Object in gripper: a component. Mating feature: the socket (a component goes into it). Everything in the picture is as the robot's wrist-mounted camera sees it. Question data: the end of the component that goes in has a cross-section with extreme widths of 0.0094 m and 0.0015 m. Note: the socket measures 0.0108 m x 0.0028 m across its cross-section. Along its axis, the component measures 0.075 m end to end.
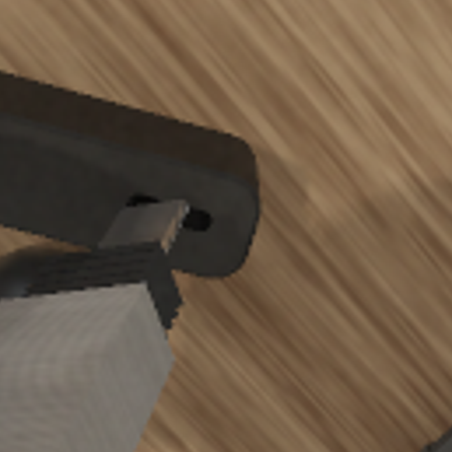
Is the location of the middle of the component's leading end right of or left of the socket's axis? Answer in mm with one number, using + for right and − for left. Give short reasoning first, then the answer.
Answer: Leading end at (154, 208), socket at (169, 213)
Gap along the axis ≈ 1.4 mm
Pushed straight in, it lands at (155, 204)
Its miss has a component of 15.1 px left
Scale that way ≈ 8.09 px/mm
Offset = 15.1 / 8.09 = 1.9 mm
Answer: -1.9
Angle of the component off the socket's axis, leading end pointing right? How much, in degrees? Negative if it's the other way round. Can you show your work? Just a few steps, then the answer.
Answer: Leading end at (154, 208)
30 mm back along its center line: (72, 356)
If it were straight, that would be at (140, 311)
The difference has a component of 63.2 px left
At about 9.92 px/mm, that's 63.2 / 9.92 = 6.4 mm
Its tail end leans asin(6.4 / 30) = 12° that way, so its leading end points right
Answer: 12
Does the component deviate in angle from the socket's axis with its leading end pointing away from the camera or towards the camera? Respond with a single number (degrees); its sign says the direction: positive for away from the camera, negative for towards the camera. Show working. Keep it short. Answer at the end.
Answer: Leading end at (154, 208)
30 mm back along its center line: (72, 356)
If it were straight, that would be at (140, 311)
The difference has a component of 59.0 px away from the camera
At about 8.85 px/mm, that's 59.0 / 8.85 = 6.7 mm
Its tail end leans asin(6.7 / 30) = 13° that way, so its leading end points towards the camera
Answer: -13
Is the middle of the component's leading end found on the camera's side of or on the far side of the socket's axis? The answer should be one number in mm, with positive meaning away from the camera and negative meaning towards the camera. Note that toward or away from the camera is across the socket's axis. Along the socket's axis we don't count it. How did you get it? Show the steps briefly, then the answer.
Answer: Leading end at (154, 208), socket at (169, 213)
Gap along the axis ≈ 1.4 mm
Pushed straight in, it lands at (155, 204)
Its miss has a component of 6.5 px towards the camera
Scale that way ≈ 7.7 px/mm
Offset = 6.5 / 7.7 = 0.8 mm
Answer: -0.8
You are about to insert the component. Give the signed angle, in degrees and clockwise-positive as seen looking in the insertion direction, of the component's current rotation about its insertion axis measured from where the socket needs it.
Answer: -31°
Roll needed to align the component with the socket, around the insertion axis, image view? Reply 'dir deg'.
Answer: cw 31
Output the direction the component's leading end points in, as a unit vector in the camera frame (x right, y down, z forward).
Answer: [0.24, -0.64, 0.73]
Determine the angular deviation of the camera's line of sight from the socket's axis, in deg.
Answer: 20°
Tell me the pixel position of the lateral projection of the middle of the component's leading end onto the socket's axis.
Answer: (169, 217)
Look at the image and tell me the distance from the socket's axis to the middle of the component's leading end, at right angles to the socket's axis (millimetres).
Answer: 2.0 mm
